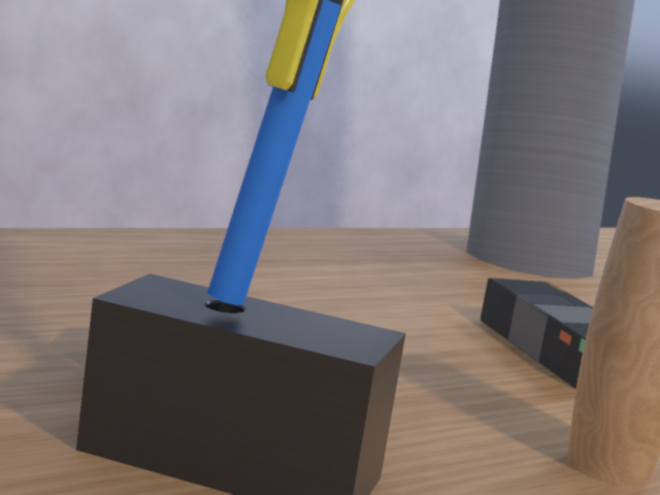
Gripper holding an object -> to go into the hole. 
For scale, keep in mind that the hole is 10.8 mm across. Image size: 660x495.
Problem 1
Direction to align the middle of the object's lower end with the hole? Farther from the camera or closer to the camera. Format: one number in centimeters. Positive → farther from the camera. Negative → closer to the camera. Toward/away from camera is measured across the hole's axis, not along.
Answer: 0.44
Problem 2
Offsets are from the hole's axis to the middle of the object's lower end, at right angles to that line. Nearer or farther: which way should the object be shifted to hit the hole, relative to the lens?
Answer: Farther
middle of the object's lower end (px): (225, 297)
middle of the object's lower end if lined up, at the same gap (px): (227, 293)
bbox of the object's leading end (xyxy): [207, 290, 244, 304]
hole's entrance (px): (225, 306)
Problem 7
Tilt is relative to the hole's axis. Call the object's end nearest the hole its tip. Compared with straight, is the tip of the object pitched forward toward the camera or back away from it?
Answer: The tip is pitched forward toward the camera.
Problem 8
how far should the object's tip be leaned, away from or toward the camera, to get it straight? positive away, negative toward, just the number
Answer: +2.4°
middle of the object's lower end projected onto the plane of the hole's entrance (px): (223, 311)
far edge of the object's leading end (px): (226, 293)
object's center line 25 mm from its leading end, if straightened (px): (237, 208)
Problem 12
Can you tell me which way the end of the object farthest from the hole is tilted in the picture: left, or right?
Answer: Right
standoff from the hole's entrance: 0.38 cm
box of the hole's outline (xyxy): [205, 300, 244, 312]
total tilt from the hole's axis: 10.1 degrees
